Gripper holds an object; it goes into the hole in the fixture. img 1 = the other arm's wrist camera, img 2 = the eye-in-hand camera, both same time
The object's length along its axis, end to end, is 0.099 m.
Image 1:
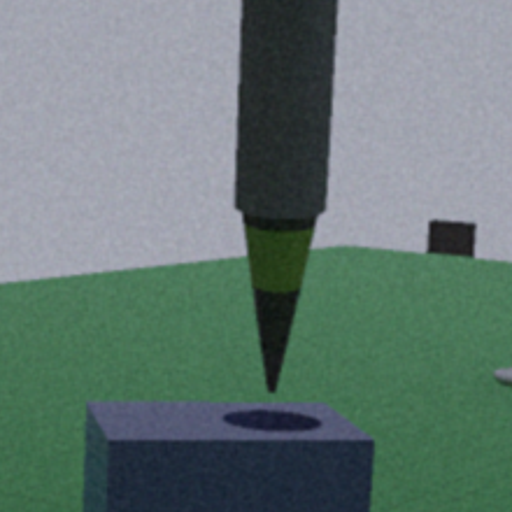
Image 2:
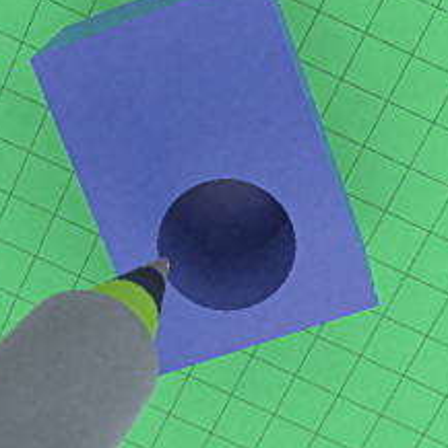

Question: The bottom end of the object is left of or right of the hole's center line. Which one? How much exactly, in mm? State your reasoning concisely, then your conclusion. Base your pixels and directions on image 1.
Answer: Leading end at (271, 391), hole at (272, 420)
Gap along the axis ≈ 7.5 mm
Pushed straight in, it lands at (269, 429)
Its miss has a component of 2.2 px left
Scale that way ≈ 5.13 px/mm
Offset = 2.2 / 5.13 = 0.4 mm
Answer: left, 0.4 mm
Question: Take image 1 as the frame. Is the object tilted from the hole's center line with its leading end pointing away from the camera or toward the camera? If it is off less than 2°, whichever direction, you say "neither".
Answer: away
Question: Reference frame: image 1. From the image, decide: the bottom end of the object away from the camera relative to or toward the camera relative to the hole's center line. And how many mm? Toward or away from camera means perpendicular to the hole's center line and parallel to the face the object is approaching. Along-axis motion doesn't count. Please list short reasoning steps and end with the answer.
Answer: Image 1: leading end at (271, 391), hole at (272, 420)
Image 2: leading end at (163, 263), hole at (226, 245)
Let g be the gap along the axis, d the offset away from image 1's camera, and s the offset to the right in image 1
s ≈ -0.4 mm
In image 1 it looks 5.5 mm out along the axis: 0.98 g + 0.21 d = 5.5
In image 2 it looks -8.5 mm across the axis (right is positive): 0.98 d + 0.18 s = -8.5
Solving: g = 7.5 mm, d = -8.6 mm
Answer: toward, 8.6 mm
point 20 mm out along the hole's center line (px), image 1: (277, 321)
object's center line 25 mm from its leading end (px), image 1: (277, 266)
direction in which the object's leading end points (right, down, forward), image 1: [-0.02, 0.94, 0.33]
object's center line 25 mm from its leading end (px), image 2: (113, 325)
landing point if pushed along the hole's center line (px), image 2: (167, 247)
